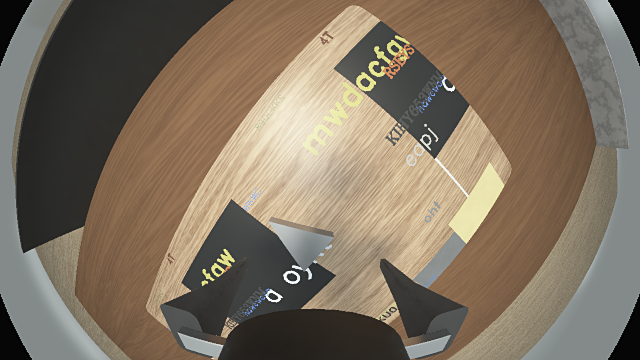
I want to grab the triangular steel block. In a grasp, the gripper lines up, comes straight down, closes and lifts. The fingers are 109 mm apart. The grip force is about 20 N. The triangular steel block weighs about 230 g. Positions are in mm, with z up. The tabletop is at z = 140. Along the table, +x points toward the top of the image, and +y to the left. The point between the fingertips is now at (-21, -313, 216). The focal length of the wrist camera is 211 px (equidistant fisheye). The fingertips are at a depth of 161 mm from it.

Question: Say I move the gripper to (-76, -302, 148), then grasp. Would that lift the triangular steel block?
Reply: No

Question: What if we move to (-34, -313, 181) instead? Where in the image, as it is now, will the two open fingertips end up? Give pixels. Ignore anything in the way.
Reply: (260, 255) and (369, 256)

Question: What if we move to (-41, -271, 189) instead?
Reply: (221, 261) and (328, 268)

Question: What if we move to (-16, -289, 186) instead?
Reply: (234, 239) and (347, 243)

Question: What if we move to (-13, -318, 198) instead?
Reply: (259, 244) and (380, 245)

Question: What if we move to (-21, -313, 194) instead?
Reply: (255, 250) and (373, 251)

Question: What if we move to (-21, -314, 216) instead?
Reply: (250, 261) and (381, 262)

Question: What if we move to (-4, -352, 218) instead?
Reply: (294, 246) and (425, 242)

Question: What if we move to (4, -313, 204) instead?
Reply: (250, 228) and (378, 230)
